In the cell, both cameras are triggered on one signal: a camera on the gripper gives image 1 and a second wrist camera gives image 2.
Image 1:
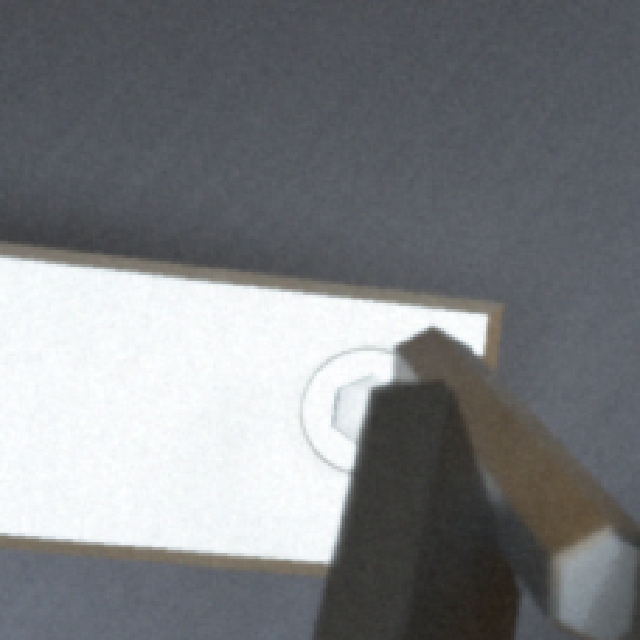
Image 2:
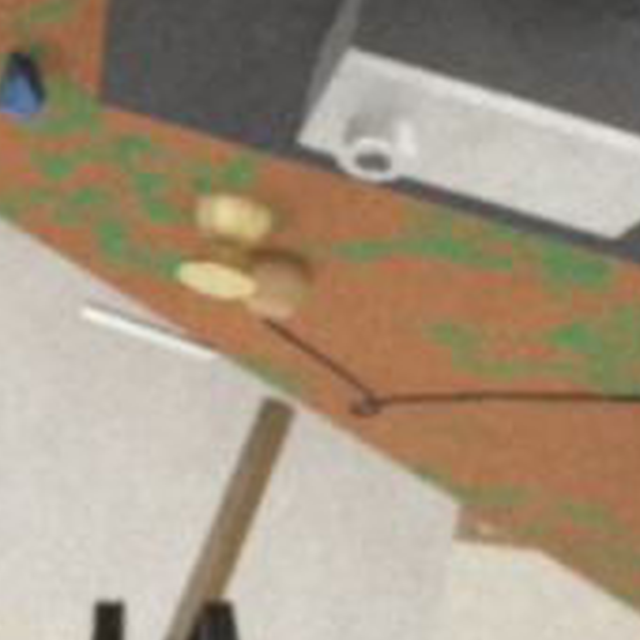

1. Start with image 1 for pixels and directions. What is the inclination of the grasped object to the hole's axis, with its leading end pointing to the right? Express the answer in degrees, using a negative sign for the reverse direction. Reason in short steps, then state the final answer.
Leading end at (430, 366)
50 mm back along its center line: (556, 525)
If it were straight, that would be at (430, 343)
The difference has a component of 129.8 px to the right
At about 17.01 px/mm, that's 129.8 / 17.01 = 7.6 mm
Its rear end leans asin(7.6 / 50) = 9° that way, so its leading end points to the left
Answer: -9
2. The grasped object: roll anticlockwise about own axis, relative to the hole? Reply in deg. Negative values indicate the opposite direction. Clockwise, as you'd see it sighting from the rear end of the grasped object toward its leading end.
6
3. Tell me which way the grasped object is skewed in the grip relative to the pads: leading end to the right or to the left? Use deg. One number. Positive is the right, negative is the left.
-23
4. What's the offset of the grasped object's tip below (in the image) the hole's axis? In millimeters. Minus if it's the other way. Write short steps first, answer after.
Leading end at (430, 366), hole at (367, 411)
Gap along the axis ≈ 49.6 mm
Pushed straight in, it lands at (430, 379)
Its miss has a component of 32.4 px toward the top of the picture
Scale that way ≈ 9.54 px/mm
Offset = 32.4 / 9.54 = 3.4 mm
Answer: -3.4
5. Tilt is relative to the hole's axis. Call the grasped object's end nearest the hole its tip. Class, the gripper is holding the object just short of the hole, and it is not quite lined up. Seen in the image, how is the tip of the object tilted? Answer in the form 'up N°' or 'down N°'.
up 13°
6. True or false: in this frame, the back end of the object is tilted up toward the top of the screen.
False
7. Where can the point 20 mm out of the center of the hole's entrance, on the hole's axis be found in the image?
(361, 409)
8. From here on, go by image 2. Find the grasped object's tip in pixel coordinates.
(278, 406)
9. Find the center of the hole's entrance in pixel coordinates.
(372, 162)
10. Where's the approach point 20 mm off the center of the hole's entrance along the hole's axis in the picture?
(351, 258)
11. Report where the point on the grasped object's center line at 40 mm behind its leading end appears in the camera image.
(197, 609)
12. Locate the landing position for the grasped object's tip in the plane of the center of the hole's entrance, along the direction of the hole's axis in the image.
(335, 163)
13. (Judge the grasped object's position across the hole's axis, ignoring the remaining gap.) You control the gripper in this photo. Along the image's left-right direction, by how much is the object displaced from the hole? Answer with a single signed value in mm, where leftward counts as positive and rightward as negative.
+6.7 mm
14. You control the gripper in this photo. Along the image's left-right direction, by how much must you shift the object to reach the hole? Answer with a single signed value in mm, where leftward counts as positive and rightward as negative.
-6.7 mm
